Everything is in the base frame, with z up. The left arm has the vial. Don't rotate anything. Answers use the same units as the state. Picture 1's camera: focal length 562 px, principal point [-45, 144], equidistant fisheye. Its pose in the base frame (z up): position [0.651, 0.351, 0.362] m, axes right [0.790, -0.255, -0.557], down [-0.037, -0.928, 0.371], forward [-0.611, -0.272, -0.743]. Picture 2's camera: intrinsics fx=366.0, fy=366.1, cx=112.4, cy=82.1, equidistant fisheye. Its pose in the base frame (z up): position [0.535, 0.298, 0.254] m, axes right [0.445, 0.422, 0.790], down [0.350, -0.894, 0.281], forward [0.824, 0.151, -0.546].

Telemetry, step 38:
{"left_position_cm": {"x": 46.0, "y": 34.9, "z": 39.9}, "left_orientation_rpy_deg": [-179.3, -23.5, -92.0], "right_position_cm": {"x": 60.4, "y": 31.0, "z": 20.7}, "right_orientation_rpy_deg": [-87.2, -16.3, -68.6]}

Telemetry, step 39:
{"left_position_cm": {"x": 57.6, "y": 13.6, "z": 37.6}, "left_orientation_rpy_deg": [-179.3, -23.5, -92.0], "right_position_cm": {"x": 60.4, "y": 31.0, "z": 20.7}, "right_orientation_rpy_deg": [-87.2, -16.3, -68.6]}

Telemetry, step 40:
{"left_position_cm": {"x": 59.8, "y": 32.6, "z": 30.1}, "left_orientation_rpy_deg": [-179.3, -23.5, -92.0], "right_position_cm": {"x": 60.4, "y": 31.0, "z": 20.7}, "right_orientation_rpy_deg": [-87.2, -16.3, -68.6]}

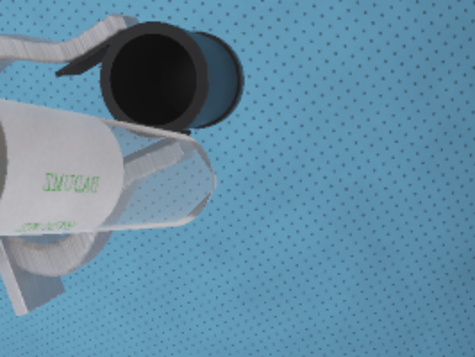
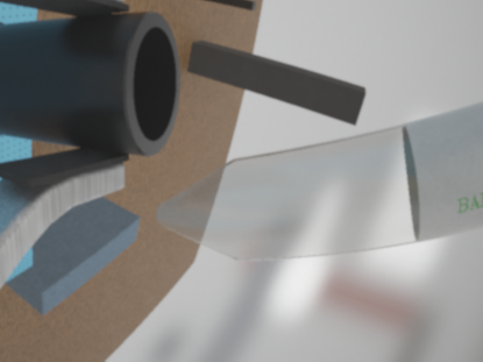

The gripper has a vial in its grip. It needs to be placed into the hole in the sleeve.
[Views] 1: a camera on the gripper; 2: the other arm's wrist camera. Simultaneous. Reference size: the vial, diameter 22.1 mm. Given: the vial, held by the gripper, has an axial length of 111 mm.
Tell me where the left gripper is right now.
{"x": 59.8, "y": 32.6, "z": 30.1}
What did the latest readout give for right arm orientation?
[-87.2, -16.3, -68.6]
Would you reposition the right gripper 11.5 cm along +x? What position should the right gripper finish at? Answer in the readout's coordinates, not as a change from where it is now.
{"x": 71.9, "y": 31.0, "z": 20.7}
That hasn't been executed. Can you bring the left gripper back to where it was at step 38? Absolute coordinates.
{"x": 46.0, "y": 34.9, "z": 39.9}
